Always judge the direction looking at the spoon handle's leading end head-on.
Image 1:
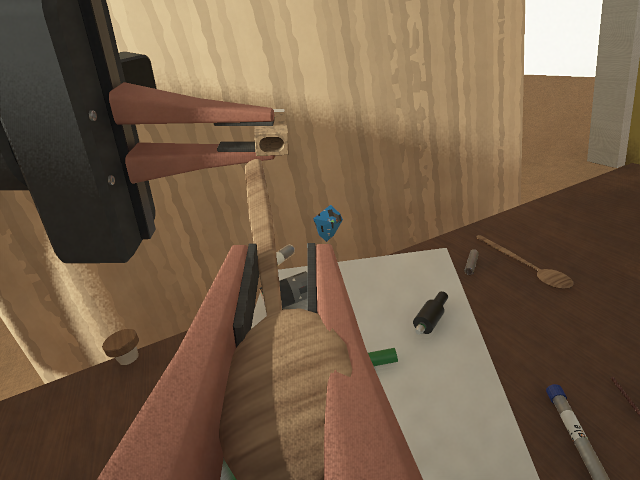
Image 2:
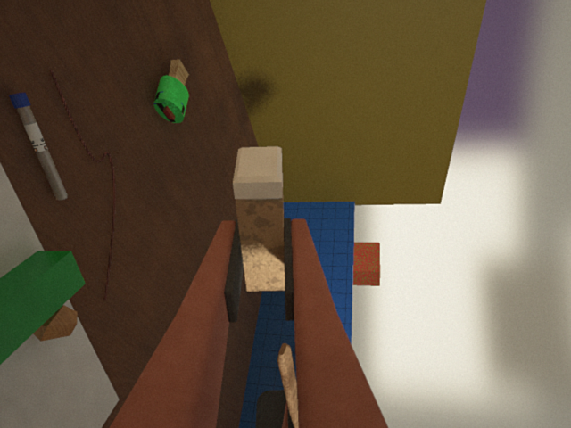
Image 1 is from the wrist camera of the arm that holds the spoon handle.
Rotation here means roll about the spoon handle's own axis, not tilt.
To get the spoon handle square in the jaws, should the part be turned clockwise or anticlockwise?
anticlockwise
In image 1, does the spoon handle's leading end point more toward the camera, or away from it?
away
